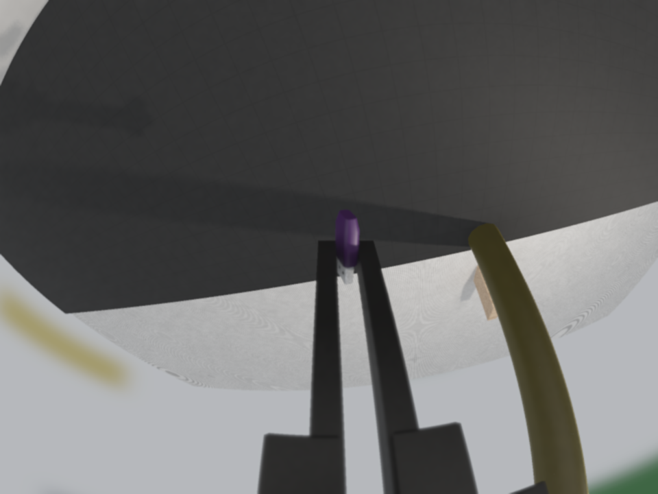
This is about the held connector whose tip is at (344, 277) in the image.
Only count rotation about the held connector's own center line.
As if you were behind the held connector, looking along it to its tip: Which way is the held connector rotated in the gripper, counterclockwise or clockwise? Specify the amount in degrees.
counterclockwise, 18.4 degrees
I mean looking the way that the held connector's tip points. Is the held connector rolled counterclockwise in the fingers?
yes
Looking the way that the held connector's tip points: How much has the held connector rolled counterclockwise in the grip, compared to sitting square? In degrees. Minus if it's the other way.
18.4
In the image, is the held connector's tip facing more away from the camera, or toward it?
away
